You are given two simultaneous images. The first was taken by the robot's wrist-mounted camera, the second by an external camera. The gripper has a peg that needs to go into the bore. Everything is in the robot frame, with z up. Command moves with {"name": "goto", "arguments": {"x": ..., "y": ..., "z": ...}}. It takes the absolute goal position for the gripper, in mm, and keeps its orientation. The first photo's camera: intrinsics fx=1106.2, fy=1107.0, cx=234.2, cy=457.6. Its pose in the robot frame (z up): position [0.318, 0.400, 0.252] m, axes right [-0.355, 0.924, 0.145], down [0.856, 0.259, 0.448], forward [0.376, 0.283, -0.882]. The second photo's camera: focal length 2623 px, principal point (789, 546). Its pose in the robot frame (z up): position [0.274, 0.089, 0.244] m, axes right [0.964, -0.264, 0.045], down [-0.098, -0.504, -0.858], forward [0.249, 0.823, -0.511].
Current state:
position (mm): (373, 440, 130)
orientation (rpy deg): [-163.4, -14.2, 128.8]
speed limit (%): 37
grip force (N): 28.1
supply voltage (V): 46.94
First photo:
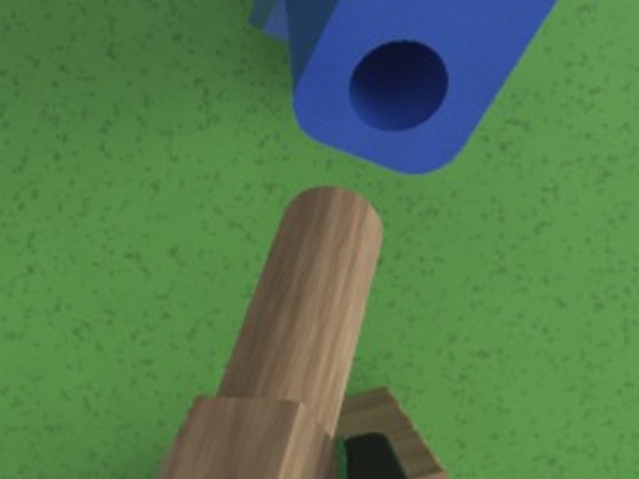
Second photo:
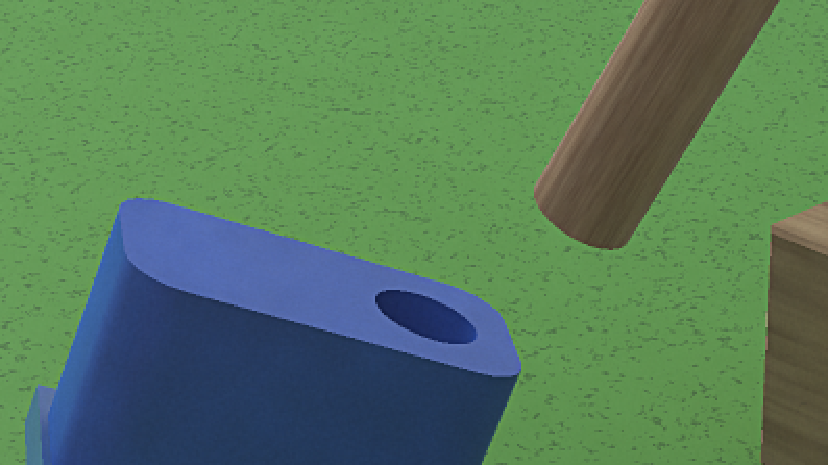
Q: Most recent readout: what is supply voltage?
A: 46.94 V

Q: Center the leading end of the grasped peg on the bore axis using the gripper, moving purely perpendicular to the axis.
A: {"name": "goto", "arguments": {"x": 360, "y": 447, "z": 135}}

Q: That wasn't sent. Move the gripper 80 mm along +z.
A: {"name": "goto", "arguments": {"x": 373, "y": 440, "z": 210}}
